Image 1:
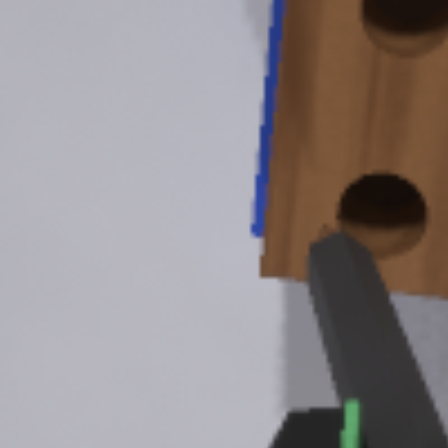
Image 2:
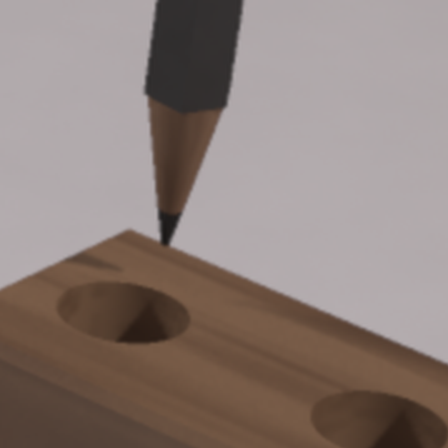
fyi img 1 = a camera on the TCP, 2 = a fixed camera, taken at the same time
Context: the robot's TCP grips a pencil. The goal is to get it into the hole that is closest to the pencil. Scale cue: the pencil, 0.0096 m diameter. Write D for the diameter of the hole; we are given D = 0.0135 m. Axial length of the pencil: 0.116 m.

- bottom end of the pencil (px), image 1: (325, 228)
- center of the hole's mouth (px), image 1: (382, 216)
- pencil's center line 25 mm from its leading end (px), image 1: (342, 276)
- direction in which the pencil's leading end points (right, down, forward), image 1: [-0.16, -0.33, 0.93]
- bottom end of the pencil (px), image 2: (165, 243)
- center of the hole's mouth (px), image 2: (123, 312)
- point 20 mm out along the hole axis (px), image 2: (149, 129)
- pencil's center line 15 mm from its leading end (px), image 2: (183, 120)
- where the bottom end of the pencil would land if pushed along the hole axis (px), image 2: (159, 284)
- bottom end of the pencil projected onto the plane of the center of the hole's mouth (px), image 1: (327, 217)
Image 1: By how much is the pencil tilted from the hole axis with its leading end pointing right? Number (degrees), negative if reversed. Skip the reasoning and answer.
-8
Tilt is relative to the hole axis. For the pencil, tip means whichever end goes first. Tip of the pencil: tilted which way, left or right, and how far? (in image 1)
8° to the left
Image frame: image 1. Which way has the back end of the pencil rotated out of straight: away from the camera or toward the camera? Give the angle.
Toward the camera, 6°
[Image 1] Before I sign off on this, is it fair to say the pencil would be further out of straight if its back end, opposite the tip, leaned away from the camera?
No
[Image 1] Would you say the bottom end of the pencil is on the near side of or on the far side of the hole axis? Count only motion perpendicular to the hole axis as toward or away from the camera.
far side
